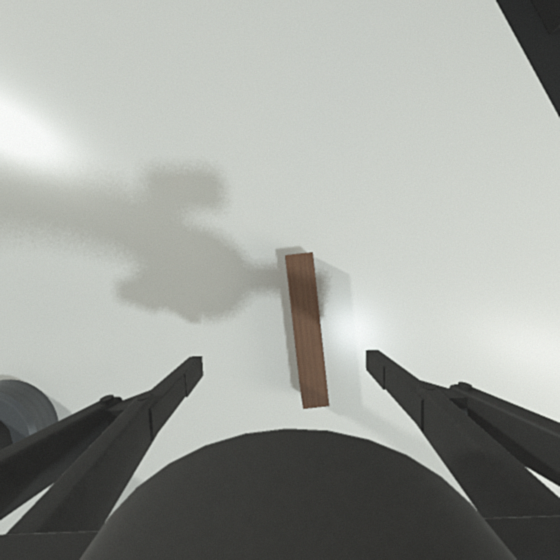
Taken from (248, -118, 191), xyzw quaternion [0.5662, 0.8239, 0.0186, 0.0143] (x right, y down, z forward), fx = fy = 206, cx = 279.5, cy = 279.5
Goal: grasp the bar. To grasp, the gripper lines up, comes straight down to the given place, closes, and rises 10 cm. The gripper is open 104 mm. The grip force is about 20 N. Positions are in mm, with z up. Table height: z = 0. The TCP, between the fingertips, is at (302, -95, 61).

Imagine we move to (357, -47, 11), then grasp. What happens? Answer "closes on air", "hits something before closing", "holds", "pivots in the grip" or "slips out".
closes on air

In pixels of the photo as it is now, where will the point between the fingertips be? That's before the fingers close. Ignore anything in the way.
(310, 411)
